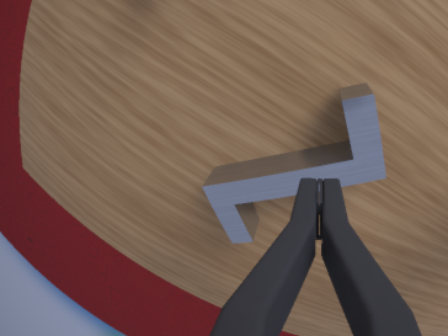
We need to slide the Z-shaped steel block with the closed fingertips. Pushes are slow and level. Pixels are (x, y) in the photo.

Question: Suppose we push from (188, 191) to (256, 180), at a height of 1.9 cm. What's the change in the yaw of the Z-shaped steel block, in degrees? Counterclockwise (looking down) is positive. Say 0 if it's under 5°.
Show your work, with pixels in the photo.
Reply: In the photo, it goes mostly right.
The center of mass is at (291, 173).
The push's line passes through the center of mass.
Pushing right, through the center of mass, slides it with almost no turn.
Answer: 0
